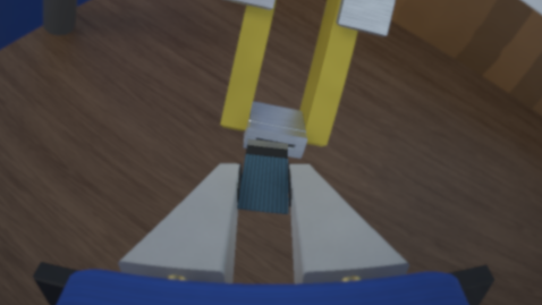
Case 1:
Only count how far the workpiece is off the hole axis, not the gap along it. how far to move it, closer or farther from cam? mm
farther, 7 mm
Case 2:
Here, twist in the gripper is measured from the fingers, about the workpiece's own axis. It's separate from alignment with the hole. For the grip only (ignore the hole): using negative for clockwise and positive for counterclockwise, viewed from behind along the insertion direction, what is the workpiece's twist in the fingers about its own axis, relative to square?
-6°
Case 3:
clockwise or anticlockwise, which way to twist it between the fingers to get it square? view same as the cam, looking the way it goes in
anticlockwise
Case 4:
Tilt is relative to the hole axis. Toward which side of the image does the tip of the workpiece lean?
Right
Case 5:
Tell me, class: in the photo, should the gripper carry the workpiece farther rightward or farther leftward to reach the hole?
It should carry it farther rightward.
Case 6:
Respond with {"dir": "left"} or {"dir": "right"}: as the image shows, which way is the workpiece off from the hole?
{"dir": "left"}
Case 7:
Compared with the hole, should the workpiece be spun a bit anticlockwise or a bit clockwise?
clockwise
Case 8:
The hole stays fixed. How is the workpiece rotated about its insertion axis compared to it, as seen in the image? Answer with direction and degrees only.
counterclockwise 7 degrees
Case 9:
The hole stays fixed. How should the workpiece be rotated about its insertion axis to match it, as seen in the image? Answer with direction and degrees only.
clockwise 7 degrees
